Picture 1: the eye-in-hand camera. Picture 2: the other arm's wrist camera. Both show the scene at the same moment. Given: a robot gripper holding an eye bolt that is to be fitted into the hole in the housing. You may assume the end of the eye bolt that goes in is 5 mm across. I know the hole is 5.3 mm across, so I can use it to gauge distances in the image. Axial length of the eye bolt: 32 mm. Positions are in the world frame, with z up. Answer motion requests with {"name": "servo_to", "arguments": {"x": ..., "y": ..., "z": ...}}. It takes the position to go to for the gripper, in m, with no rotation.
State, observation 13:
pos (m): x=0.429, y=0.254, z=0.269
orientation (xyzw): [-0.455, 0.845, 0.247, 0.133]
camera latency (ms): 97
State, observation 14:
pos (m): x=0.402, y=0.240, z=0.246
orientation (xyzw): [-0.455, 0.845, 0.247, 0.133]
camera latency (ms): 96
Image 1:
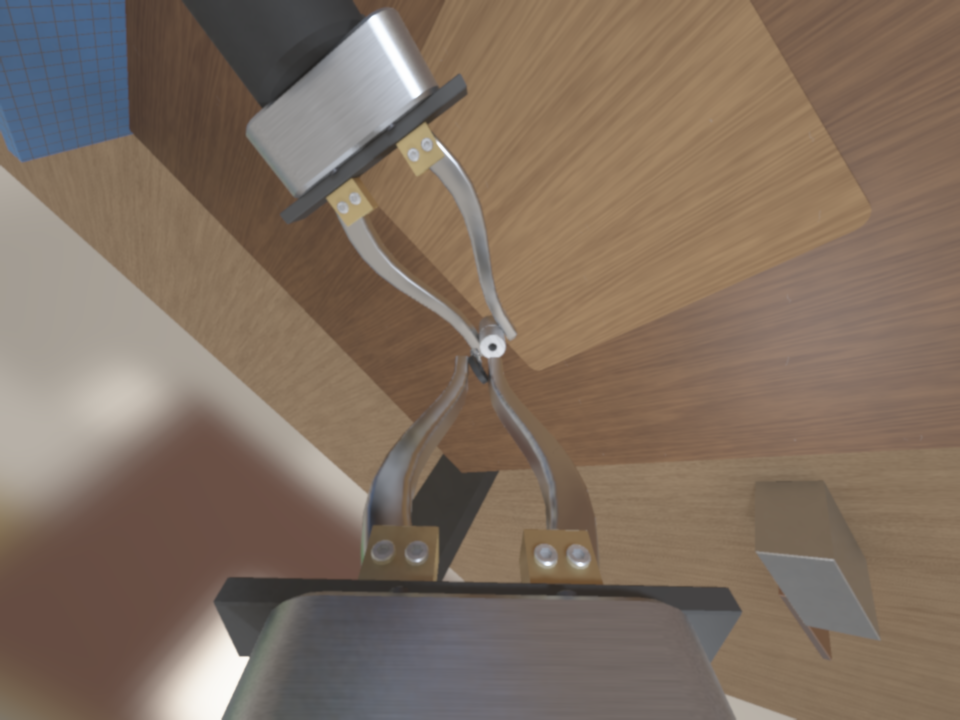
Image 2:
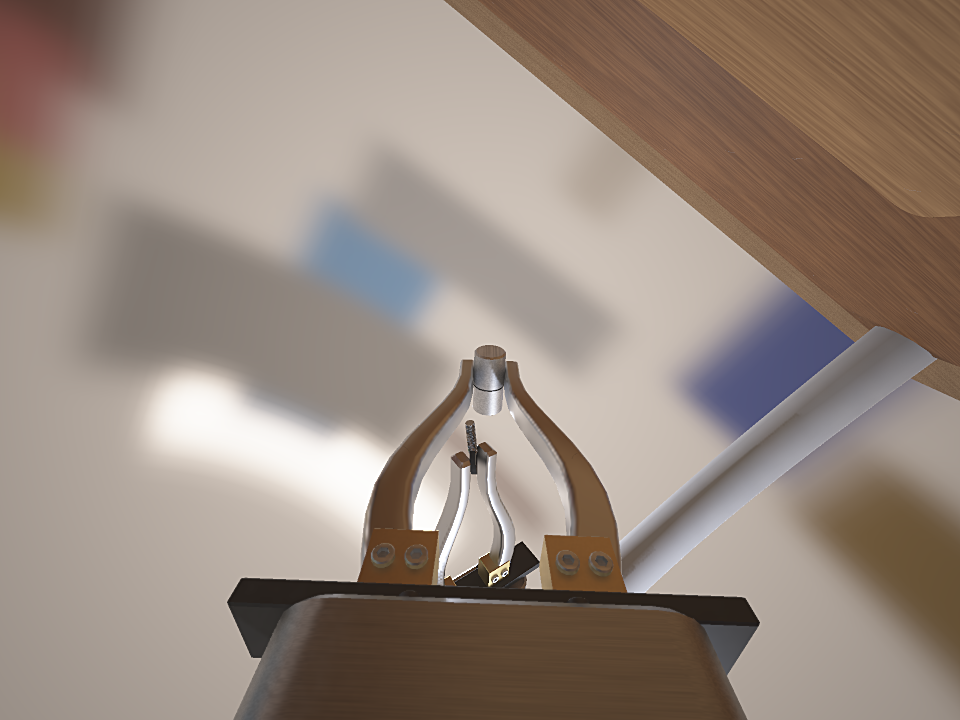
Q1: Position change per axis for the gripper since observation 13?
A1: x=-0.027, y=-0.014, z=-0.023
